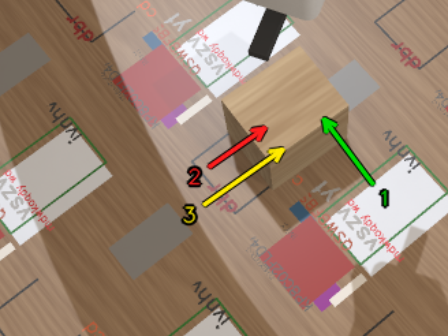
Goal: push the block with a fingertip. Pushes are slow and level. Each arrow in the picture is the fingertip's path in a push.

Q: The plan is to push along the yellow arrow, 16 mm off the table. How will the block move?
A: It slides, and turns counterclockwise by about 20° (seen from above).
